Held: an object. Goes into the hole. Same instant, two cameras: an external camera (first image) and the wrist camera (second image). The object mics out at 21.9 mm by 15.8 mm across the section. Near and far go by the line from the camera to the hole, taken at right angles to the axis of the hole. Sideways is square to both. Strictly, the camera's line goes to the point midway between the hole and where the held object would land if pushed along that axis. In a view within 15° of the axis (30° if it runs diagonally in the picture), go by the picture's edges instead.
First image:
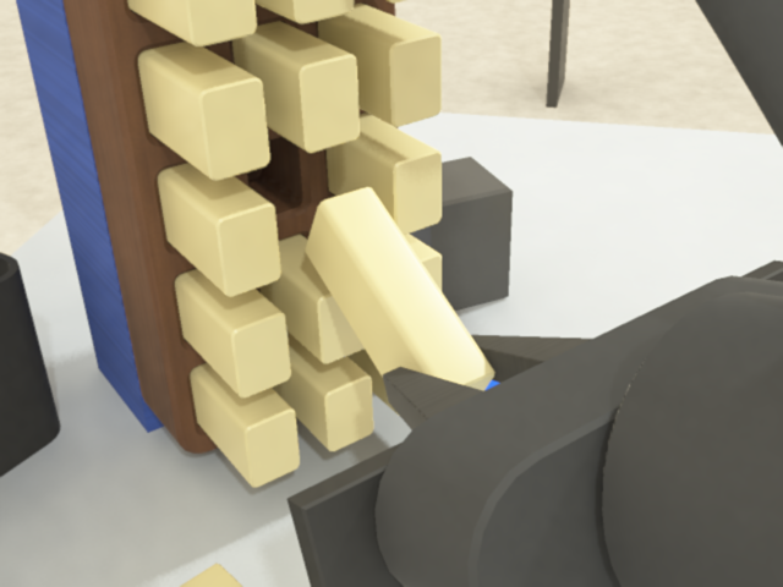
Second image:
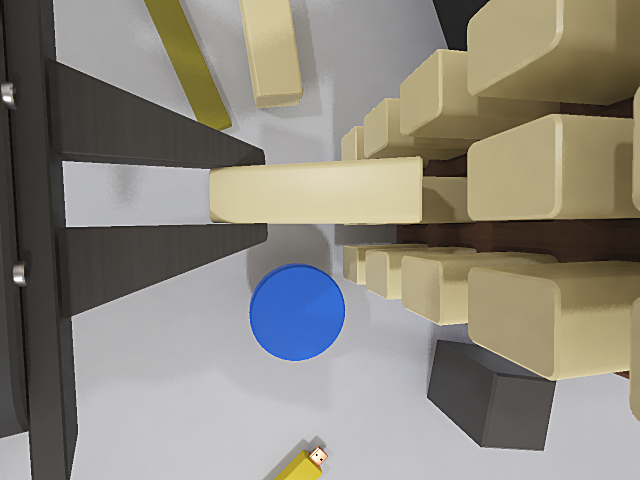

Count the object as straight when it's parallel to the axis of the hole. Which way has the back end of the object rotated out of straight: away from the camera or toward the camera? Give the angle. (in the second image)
Away from the camera, 28.3°

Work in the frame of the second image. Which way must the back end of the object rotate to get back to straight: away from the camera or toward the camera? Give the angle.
Toward the camera, 28.3°

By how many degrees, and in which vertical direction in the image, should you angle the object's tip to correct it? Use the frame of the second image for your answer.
1.8° down

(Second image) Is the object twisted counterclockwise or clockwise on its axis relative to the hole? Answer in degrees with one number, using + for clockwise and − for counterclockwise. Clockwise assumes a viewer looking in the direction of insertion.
0.0
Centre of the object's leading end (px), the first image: (336, 219)
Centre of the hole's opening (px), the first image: (277, 179)
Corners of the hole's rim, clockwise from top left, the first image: (247, 149), (300, 133), (306, 207), (255, 224)
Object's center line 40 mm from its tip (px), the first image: (417, 343)
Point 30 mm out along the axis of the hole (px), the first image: (335, 219)
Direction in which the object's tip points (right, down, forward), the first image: [-0.50, -0.78, 0.38]
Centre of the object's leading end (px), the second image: (421, 192)
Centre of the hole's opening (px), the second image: (519, 193)
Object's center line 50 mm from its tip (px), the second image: (252, 197)
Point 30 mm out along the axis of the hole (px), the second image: (423, 193)
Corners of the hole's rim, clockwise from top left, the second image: (491, 170), (553, 156), (553, 221), (491, 223)
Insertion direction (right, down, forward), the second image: [0.98, -0.03, 0.21]
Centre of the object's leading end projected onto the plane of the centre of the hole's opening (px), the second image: (520, 193)
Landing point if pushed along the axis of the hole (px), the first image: (277, 178)
